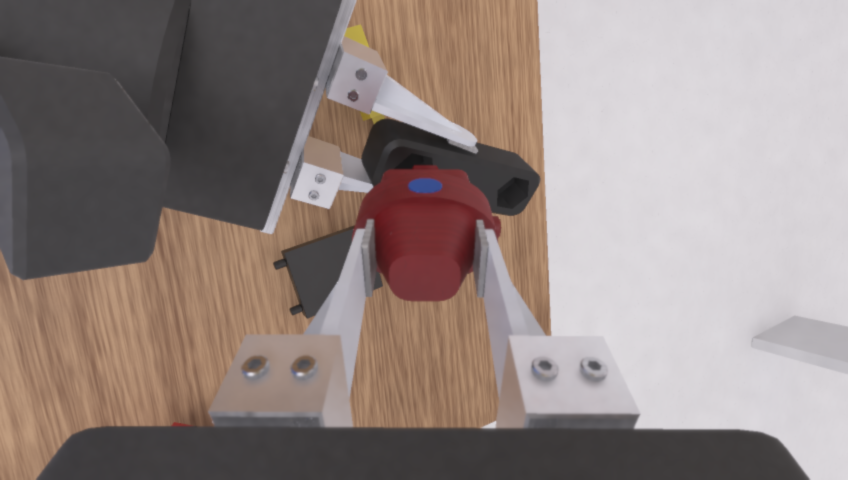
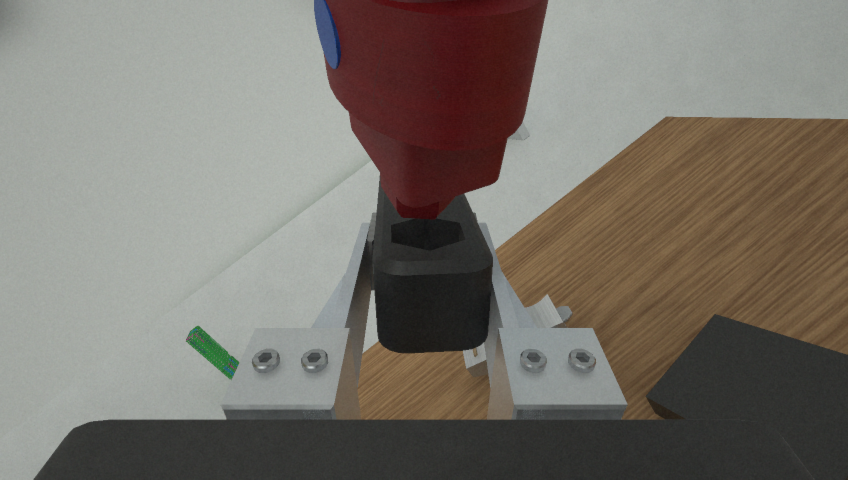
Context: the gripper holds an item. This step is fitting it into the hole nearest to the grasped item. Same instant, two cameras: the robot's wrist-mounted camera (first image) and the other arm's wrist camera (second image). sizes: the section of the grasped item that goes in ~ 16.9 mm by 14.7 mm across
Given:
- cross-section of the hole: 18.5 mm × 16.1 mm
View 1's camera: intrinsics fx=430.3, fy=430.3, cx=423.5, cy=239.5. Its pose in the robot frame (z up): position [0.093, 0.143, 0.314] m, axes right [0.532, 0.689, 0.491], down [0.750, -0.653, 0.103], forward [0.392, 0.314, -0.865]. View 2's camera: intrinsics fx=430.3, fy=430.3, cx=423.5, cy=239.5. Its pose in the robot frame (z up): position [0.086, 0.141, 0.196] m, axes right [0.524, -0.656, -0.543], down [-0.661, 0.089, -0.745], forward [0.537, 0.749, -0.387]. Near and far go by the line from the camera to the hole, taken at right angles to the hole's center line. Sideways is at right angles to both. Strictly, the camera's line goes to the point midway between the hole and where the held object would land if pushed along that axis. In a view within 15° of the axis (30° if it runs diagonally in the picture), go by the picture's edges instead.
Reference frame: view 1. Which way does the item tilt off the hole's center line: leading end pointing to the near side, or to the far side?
Far side
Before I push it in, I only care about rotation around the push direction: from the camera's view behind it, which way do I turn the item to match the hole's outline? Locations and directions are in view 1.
Clockwise
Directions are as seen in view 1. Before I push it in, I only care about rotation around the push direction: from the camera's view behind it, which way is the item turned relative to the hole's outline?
Counterclockwise
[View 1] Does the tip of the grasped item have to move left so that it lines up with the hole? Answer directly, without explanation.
Yes
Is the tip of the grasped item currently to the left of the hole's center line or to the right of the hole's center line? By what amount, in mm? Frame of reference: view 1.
2.0 mm right
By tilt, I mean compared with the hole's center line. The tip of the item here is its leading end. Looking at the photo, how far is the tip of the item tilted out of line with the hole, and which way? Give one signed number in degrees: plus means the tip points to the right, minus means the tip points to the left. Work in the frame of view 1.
13.2°
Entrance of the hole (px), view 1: (414, 172)
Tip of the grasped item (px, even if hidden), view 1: (425, 180)
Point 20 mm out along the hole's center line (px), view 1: (431, 200)
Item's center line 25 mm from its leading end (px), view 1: (425, 210)
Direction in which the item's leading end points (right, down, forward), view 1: [0.00, -0.53, 0.85]
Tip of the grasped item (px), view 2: (420, 199)
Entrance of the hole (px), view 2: (426, 231)
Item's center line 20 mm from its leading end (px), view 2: (420, 118)
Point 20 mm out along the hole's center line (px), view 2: (426, 142)
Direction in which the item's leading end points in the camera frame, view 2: [-0.01, 0.68, 0.73]
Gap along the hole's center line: 7.1 mm
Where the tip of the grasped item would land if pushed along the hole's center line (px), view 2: (420, 229)
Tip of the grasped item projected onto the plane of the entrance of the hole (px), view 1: (419, 170)
